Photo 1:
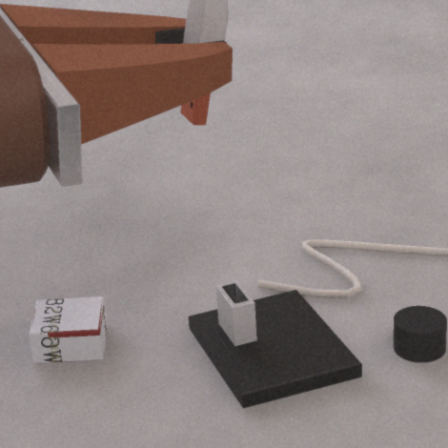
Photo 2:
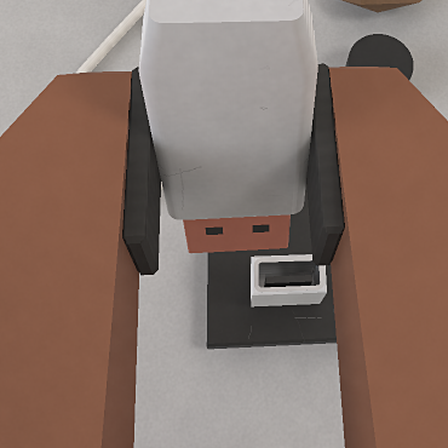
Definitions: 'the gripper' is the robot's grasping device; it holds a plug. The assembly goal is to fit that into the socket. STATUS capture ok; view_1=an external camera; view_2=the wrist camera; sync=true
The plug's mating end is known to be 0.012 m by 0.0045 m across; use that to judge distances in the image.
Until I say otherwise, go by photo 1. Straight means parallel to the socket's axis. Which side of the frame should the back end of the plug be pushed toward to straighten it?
Left
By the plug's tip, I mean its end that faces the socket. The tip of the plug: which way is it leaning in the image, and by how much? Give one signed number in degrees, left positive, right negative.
12°
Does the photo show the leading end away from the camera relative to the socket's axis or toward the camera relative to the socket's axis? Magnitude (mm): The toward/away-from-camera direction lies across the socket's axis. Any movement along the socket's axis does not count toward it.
away, 7.5 mm
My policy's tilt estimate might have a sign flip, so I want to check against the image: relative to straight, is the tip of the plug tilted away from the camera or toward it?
The tip is tilted toward the camera.
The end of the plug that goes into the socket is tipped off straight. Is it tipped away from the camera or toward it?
toward
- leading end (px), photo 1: (192, 119)
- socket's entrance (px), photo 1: (235, 293)
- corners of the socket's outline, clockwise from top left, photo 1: (221, 286), (235, 283), (249, 300), (234, 304)
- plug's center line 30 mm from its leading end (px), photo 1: (205, 27)
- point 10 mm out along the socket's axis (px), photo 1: (233, 267)
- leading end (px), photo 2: (238, 234)
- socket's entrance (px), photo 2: (289, 273)
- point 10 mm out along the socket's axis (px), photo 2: (292, 263)
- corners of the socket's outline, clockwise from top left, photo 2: (258, 262), (318, 260), (320, 285), (258, 287)
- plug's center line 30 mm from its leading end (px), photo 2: (231, 80)
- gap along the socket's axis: 61.3 mm
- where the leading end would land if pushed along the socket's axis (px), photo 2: (239, 309)
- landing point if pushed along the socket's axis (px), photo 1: (205, 283)
